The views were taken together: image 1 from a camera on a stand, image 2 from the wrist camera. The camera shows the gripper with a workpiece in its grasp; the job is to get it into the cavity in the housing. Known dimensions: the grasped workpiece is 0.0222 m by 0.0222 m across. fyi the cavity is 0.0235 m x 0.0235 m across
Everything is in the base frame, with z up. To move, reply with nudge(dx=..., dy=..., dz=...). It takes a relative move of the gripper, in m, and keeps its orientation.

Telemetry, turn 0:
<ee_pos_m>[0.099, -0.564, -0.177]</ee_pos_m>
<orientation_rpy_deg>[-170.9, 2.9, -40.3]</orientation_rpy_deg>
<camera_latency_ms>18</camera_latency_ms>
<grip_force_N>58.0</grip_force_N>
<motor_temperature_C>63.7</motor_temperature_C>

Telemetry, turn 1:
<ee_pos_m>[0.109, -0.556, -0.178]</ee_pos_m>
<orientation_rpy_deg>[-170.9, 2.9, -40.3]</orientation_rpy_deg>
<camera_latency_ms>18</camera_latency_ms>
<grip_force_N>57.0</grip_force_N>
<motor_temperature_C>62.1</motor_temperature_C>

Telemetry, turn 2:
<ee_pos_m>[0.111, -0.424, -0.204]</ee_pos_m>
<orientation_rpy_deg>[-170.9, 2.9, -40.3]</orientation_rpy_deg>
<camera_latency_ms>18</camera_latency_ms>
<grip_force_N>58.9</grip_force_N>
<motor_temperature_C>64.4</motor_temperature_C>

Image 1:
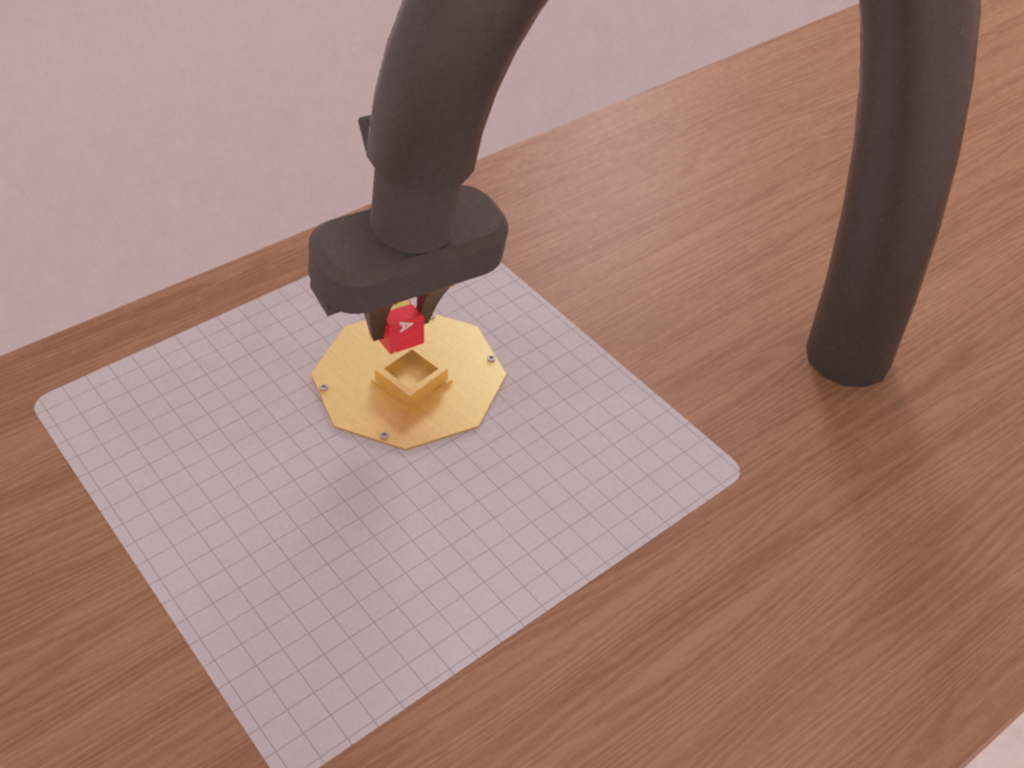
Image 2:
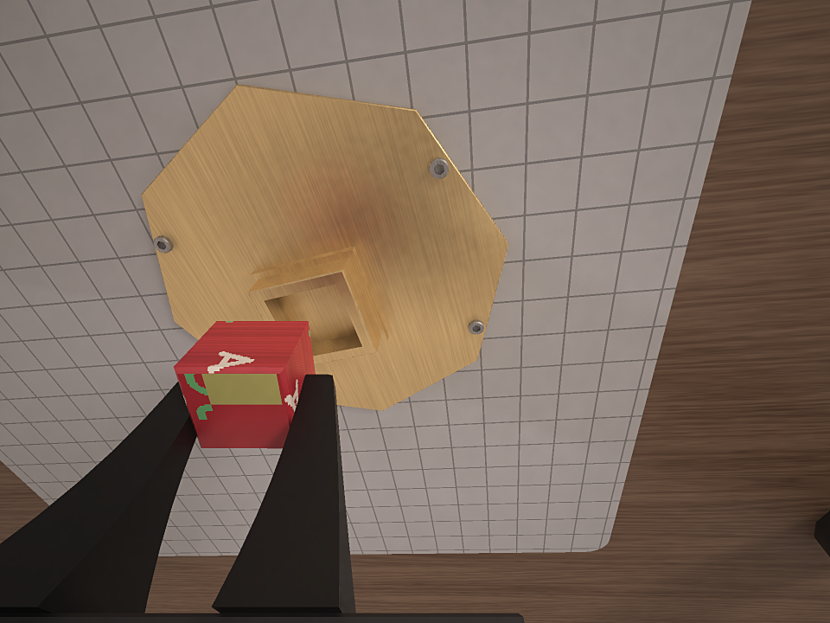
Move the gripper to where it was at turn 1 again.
nudge(dx=-0.002, dy=-0.132, dz=0.026)
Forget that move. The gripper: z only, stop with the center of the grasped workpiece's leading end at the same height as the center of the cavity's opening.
nudge(dx=0.000, dy=0.000, dz=-0.022)
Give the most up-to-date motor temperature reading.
64.4 C
